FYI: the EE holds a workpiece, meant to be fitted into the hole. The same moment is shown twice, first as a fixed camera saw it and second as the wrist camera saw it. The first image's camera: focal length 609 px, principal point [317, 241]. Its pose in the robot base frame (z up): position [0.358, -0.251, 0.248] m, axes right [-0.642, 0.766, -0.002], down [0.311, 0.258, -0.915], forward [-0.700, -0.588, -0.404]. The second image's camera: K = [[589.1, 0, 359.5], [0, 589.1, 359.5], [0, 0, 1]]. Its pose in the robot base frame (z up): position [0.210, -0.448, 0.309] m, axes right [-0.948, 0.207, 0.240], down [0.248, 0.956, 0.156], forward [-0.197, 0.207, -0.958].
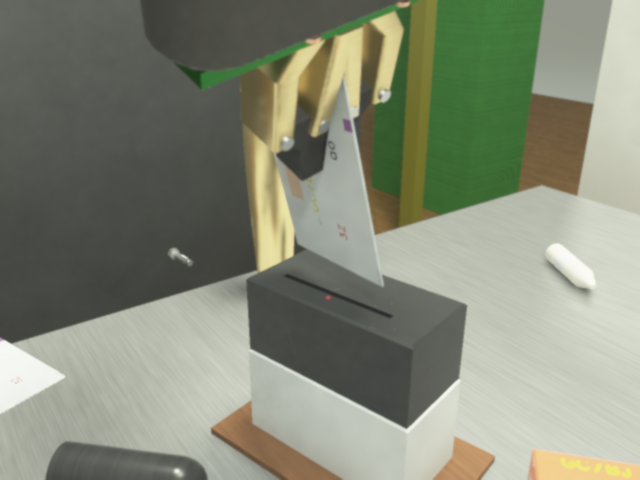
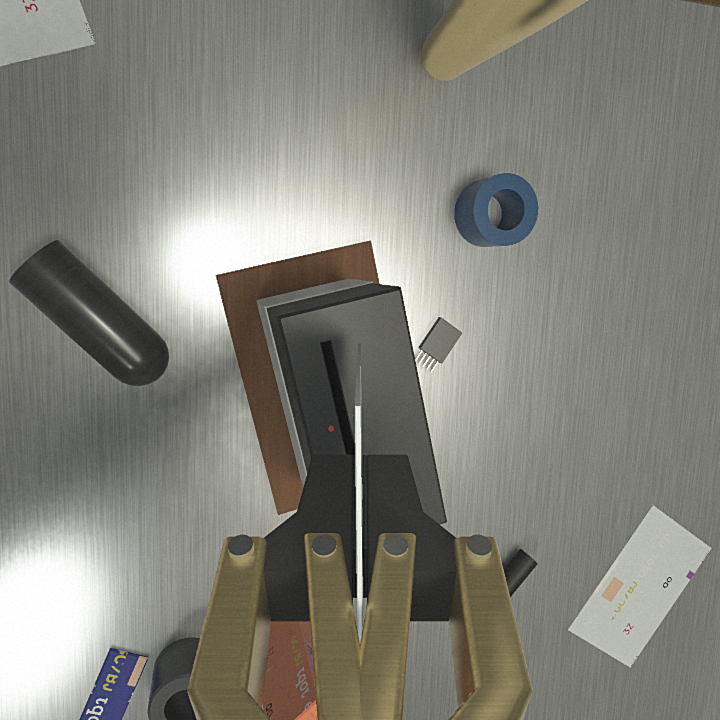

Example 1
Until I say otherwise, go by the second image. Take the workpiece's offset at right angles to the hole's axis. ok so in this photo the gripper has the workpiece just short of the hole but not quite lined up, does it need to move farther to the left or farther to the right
farther to the left

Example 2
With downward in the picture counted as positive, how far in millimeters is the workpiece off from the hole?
-1 mm

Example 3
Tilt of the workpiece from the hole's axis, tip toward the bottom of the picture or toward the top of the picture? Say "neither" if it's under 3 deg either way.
neither

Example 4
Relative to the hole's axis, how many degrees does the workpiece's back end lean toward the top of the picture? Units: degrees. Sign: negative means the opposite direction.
1

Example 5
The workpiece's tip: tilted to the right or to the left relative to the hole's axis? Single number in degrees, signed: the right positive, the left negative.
14

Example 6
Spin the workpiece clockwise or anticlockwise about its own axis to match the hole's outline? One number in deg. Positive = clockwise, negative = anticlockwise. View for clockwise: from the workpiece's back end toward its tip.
-12

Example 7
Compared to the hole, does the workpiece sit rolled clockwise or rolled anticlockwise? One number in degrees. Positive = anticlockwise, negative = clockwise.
-12
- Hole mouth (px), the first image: [335, 294]
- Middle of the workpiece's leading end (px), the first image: [337, 263]
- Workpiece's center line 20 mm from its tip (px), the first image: [328, 222]
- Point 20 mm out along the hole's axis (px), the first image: [335, 250]
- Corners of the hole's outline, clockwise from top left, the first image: [283, 275], [288, 273], [394, 314], [389, 317]
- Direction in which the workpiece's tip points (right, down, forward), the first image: [0.20, 0.83, 0.51]
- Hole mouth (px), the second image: [344, 424]
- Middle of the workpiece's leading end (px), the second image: [360, 430]
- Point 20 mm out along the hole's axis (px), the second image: [359, 441]
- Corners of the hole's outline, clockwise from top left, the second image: [321, 343], [330, 340], [366, 500], [357, 503]
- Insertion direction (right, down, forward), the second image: [-0.24, -0.16, 0.96]
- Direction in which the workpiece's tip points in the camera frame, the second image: [0.00, -0.14, 0.99]
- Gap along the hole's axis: 13 mm
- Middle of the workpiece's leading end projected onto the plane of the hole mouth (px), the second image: [350, 419]
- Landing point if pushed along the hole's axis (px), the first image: [337, 291]
